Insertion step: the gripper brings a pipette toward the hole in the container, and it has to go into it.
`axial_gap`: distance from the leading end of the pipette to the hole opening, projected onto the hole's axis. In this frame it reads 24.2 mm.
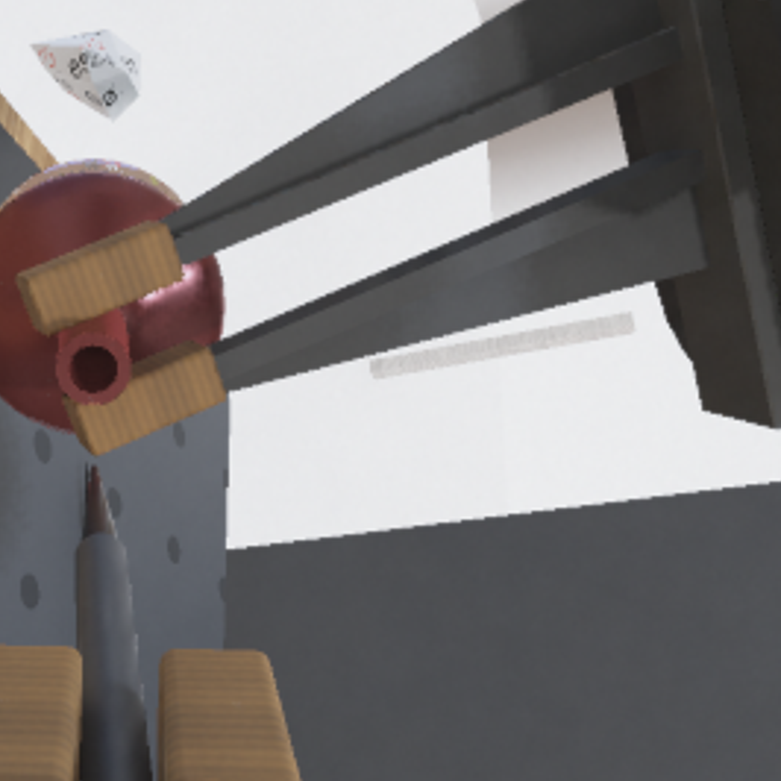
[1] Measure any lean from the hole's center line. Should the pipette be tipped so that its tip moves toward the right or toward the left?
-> Its tip should move toward the right.
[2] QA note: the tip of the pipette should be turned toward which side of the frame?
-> Right
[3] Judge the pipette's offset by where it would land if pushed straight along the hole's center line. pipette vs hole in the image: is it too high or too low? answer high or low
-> low
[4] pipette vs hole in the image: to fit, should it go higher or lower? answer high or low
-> high
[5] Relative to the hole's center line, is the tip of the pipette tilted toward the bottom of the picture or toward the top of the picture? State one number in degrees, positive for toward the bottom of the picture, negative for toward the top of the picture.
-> -3
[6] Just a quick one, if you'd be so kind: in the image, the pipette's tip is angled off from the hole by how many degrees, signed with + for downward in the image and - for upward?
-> -3°
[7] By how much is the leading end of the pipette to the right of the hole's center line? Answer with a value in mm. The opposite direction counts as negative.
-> 0
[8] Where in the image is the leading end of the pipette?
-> (94, 467)
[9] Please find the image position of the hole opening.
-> (93, 369)
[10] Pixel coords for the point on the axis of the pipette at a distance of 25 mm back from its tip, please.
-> (99, 537)
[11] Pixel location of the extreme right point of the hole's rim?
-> (117, 369)
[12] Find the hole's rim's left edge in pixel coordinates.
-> (69, 369)
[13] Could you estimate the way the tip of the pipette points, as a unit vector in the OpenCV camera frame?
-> [-0.04, -0.38, 0.92]
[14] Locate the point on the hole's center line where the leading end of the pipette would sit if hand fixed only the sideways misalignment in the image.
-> (93, 408)
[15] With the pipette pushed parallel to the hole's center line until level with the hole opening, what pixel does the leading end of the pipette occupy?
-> (94, 423)
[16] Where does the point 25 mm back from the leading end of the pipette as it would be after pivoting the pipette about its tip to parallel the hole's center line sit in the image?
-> (93, 528)
